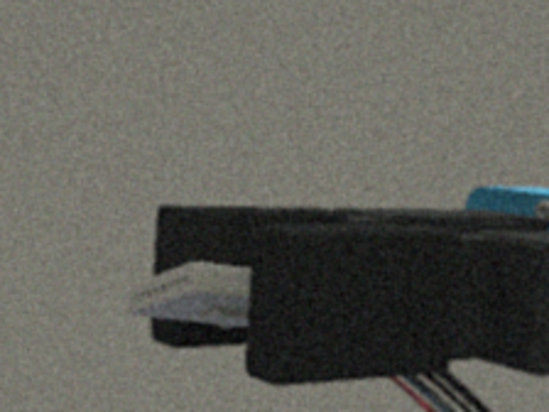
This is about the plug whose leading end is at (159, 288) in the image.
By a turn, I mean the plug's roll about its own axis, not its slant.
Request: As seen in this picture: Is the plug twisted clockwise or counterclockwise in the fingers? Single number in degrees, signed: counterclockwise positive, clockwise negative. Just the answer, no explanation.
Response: 19
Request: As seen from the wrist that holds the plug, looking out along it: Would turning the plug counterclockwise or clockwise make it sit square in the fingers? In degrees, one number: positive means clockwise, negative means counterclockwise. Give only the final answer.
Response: -19
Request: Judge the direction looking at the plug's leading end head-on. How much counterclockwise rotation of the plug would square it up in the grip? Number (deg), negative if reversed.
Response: -19
